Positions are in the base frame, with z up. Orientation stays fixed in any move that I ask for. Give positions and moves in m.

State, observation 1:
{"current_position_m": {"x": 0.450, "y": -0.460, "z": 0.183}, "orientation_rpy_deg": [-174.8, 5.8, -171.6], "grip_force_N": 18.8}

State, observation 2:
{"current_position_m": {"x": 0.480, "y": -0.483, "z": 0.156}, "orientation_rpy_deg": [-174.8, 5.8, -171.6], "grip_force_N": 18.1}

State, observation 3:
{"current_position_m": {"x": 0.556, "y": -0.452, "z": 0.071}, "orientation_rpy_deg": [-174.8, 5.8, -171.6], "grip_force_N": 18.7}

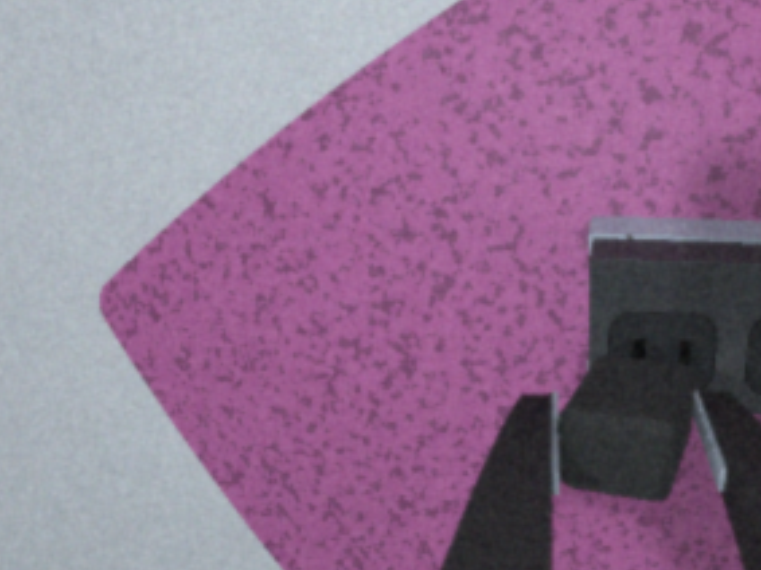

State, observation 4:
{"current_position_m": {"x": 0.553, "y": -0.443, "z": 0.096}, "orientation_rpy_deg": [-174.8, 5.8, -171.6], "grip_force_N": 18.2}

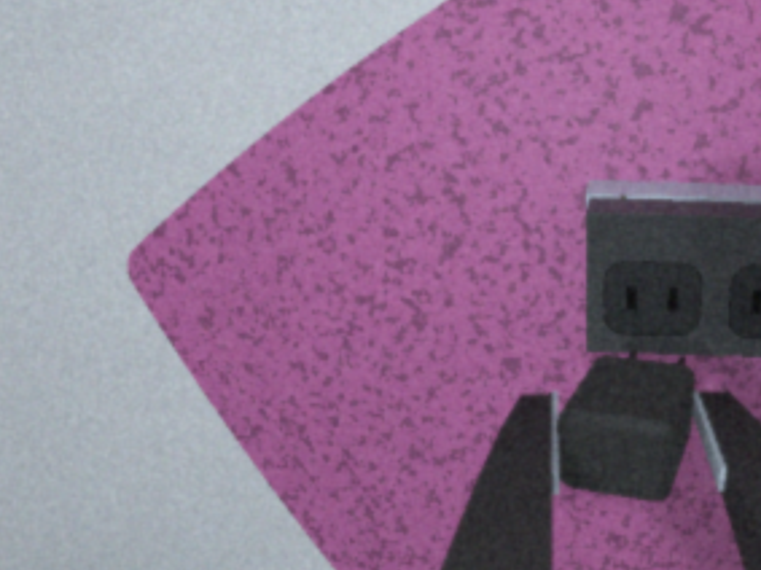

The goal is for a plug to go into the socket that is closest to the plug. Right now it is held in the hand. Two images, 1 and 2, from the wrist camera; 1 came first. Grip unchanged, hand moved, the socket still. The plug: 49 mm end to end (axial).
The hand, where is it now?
{"x": 0.553, "y": -0.443, "z": 0.096}
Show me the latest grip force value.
18.2 N
